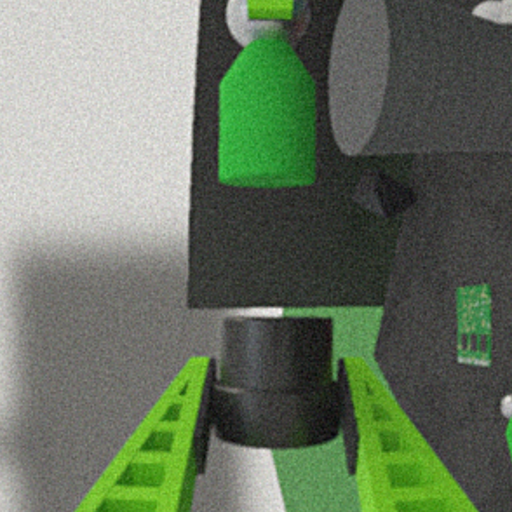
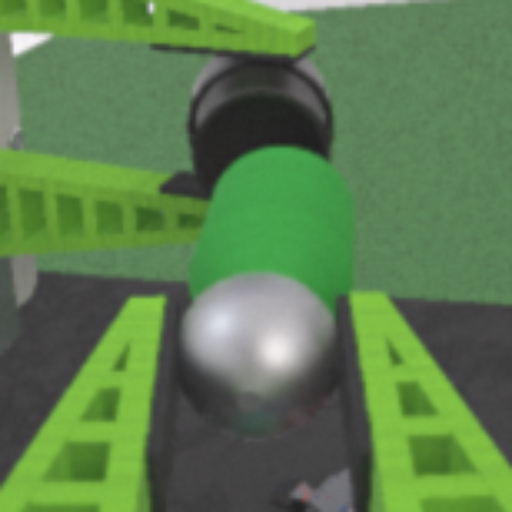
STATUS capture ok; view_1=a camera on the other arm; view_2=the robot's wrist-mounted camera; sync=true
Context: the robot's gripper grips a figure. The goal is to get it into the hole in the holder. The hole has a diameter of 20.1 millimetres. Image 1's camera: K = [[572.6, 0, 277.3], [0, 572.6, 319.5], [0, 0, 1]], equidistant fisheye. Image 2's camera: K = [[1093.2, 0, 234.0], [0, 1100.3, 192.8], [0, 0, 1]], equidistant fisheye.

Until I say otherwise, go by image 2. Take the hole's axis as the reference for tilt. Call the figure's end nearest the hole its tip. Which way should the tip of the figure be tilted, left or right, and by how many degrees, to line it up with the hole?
Left, 6 degrees

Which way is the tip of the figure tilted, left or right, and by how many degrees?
Right, 6 degrees

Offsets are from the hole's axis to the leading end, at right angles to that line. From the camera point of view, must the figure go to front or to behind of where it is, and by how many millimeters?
To behind, 2 mm

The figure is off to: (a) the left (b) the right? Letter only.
b

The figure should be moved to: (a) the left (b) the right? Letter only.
a
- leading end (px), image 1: (267, 181)
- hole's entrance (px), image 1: (276, 316)
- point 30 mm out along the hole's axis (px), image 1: (276, 169)
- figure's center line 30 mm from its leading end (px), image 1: (268, 46)
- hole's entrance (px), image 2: (261, 156)
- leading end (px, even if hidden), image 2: (283, 214)
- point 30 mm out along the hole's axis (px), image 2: (264, 233)
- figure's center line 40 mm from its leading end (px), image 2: (256, 367)
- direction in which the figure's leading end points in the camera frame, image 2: [0.11, -0.38, 0.92]
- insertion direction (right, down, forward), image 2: [0.01, -0.38, 0.92]
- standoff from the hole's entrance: 28 mm
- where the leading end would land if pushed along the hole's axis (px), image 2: (277, 144)
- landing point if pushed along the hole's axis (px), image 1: (267, 316)
